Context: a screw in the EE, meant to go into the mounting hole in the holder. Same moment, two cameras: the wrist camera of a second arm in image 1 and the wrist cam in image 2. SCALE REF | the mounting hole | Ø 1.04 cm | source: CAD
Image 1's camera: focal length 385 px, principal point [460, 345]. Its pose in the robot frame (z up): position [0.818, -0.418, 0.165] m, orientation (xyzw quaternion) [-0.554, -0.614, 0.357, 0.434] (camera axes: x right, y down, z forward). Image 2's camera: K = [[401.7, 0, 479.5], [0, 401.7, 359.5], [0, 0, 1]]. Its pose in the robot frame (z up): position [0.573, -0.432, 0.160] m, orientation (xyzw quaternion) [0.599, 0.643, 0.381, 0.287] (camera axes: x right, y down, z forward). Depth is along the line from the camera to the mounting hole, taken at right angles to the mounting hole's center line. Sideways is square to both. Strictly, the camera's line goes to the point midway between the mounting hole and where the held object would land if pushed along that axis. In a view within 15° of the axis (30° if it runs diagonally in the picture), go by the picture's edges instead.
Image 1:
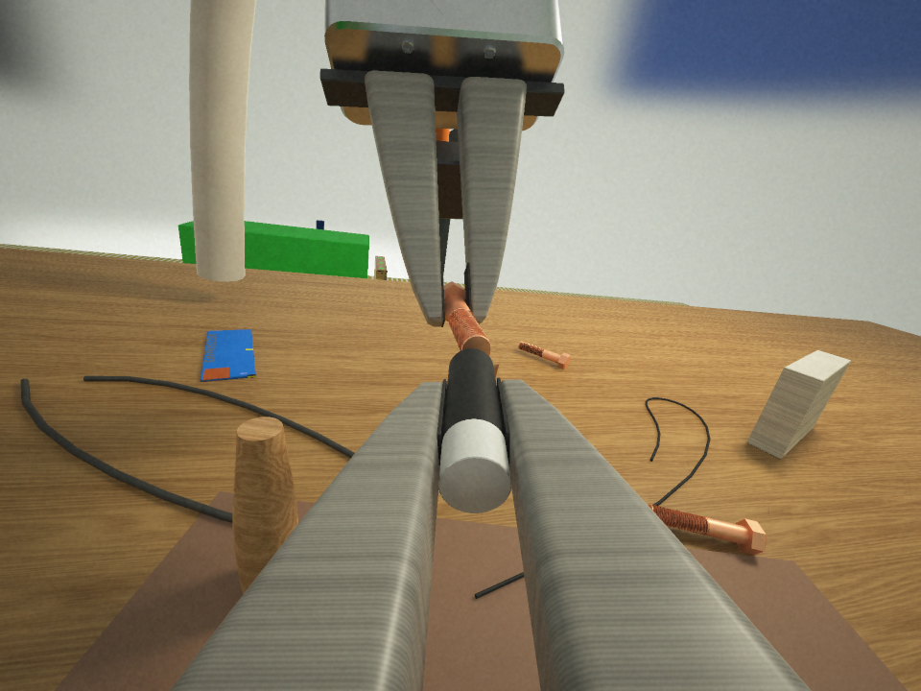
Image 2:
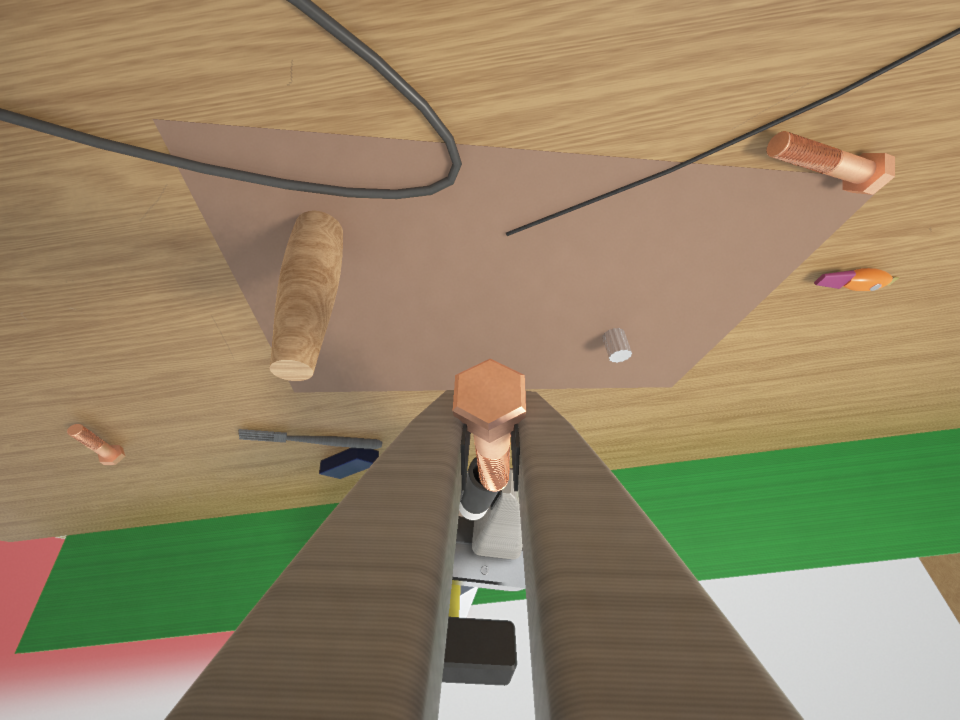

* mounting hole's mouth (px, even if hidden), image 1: [471, 368]
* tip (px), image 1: [476, 349]
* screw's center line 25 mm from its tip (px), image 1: [463, 324]
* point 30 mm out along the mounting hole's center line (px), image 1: [470, 332]
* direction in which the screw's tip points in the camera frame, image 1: [0.16, 0.37, -0.92]
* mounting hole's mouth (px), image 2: [487, 471]
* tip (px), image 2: [494, 477]
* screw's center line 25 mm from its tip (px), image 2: [492, 449]
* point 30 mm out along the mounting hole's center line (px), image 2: [501, 440]
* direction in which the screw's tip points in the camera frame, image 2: [0.05, 0.56, 0.83]
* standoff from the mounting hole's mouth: 5.9 mm
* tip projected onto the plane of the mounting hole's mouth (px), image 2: [491, 482]
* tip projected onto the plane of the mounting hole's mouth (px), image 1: [477, 357]
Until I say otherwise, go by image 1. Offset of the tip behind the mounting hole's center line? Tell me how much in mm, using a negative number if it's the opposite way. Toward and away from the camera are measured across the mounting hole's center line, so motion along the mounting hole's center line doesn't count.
-3.5
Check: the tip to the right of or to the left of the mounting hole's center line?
right
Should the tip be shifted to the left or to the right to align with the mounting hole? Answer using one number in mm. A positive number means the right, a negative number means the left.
-1.9
